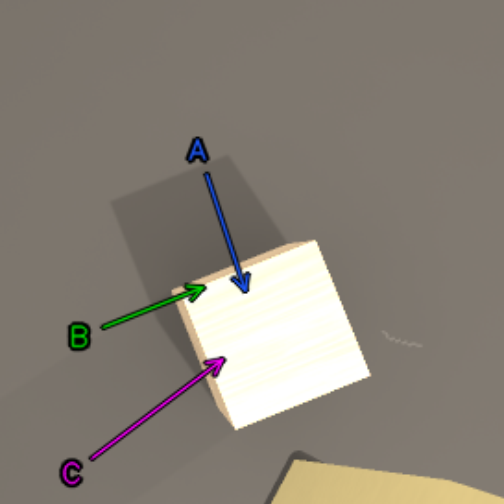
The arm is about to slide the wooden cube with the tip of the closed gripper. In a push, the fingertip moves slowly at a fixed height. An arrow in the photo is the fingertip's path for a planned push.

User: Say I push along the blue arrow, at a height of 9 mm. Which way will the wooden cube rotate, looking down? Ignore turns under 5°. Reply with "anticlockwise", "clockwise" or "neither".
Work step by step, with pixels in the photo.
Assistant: The push goes from (206, 174) to (245, 290).
In the photo, it goes mostly down.
The center of mass is at (263, 329). Projected to the push's height, it's at (259, 328).
The push's line passes through the center of mass.
Pushing down, through the center of mass, slides it with almost no turn.
Answer: neither
